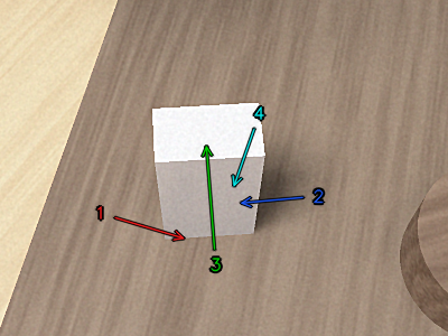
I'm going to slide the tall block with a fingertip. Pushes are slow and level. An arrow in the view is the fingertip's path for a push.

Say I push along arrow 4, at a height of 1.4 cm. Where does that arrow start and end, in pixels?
From (254, 128) to (234, 185)

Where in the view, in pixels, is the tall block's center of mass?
(207, 177)

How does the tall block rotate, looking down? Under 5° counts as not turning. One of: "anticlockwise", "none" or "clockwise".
clockwise
